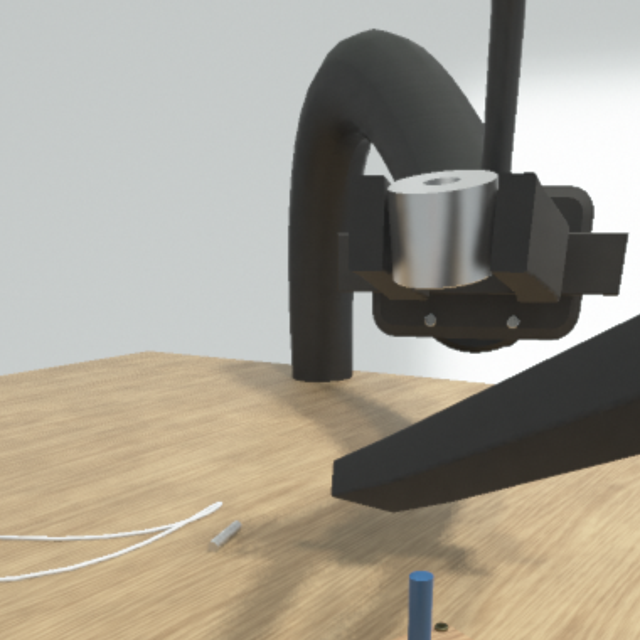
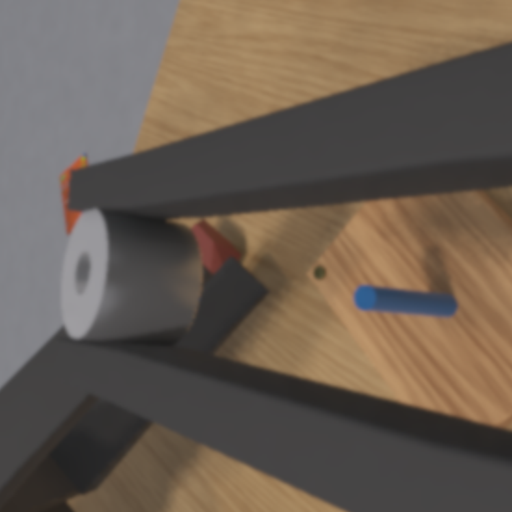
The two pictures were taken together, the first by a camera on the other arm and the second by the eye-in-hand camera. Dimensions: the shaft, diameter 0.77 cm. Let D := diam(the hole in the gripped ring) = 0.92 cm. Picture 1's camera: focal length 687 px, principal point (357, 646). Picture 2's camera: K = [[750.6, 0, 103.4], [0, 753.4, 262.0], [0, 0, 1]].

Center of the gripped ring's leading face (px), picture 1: (443, 273)
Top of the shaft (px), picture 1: (421, 575)
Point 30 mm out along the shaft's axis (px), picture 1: (424, 481)
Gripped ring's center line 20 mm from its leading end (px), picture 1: (441, 184)
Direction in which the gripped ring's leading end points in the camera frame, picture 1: [0.11, 0.73, 0.67]
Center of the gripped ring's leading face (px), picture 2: (172, 284)
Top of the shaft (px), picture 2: (364, 297)
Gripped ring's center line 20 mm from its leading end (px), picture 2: (85, 273)
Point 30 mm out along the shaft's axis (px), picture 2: (292, 290)
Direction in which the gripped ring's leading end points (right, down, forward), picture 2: [0.93, 0.13, 0.35]
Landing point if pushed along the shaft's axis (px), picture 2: (405, 306)
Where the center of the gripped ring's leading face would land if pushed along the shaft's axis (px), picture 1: (432, 559)
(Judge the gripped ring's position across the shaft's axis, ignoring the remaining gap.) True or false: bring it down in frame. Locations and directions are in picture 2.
False
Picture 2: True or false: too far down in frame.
True
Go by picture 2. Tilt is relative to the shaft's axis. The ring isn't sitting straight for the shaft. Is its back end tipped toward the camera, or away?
Away
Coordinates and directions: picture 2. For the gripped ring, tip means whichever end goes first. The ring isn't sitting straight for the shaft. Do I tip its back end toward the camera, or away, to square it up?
Toward
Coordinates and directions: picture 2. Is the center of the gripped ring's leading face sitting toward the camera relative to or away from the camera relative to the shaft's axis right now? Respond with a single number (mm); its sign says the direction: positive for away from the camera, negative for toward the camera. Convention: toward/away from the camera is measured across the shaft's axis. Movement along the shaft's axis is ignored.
-13.6
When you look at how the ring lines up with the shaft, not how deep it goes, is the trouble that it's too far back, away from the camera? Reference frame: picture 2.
No
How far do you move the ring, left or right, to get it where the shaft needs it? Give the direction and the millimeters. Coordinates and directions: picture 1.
3.4 mm left
